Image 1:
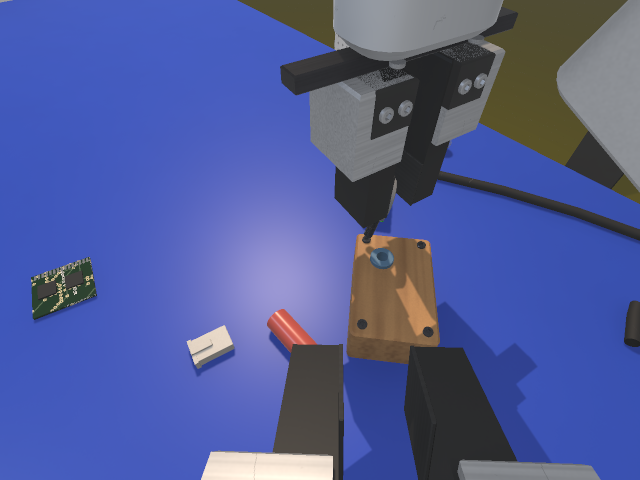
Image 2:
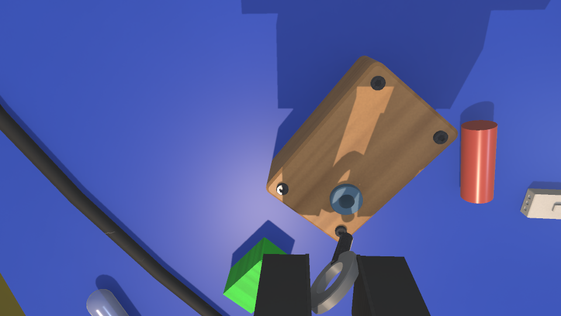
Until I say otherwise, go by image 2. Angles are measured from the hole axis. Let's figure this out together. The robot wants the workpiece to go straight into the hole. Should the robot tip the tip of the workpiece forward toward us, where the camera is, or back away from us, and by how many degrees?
Forward toward us, 5 degrees.
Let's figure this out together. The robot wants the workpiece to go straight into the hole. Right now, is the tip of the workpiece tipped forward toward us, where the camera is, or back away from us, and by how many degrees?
Back away from us, 5 degrees.
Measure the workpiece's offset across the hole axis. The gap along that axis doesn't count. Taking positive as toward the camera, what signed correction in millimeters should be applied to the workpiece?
+12.8 mm
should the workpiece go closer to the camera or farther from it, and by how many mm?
closer to the camera, 12.8 mm
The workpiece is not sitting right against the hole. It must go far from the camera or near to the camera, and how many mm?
Near to the camera, by 12.8 mm.
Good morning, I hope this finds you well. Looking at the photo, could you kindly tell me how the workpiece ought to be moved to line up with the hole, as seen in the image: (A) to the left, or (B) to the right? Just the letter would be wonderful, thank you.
B
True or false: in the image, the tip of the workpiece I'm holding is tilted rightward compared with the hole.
True
